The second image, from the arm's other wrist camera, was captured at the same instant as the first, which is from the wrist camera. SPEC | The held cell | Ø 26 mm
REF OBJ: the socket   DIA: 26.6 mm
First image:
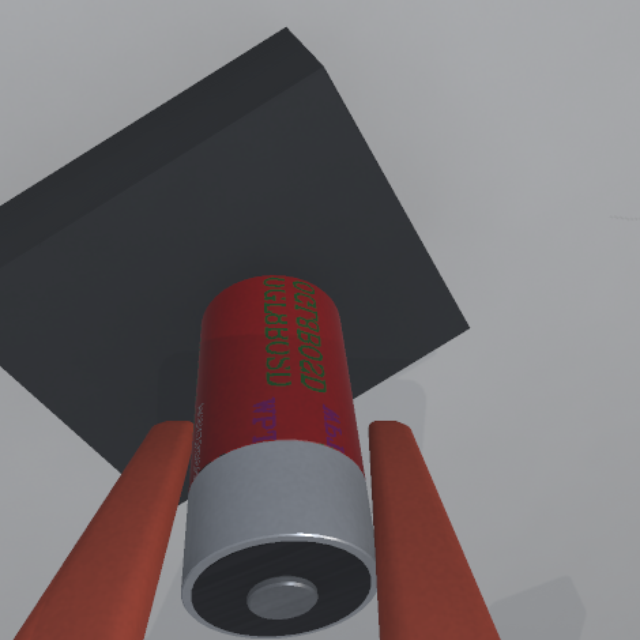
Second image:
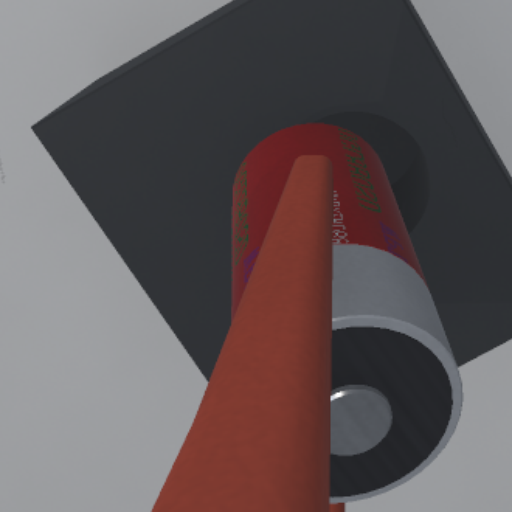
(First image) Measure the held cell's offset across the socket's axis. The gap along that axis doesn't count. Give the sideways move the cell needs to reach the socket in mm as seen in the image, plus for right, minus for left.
-1.7 mm
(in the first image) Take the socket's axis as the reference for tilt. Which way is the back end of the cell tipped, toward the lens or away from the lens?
Away from the lens
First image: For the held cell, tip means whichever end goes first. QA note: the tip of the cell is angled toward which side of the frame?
Right
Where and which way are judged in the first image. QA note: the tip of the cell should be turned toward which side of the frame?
Left
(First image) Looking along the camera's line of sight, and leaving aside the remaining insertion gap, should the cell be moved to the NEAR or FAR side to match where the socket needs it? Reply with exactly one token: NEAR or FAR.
FAR
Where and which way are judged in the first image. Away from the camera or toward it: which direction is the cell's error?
Toward the camera.
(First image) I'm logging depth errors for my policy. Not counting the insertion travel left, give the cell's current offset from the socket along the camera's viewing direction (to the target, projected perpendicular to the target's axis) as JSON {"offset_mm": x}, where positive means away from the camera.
{"offset_mm": -7.1}
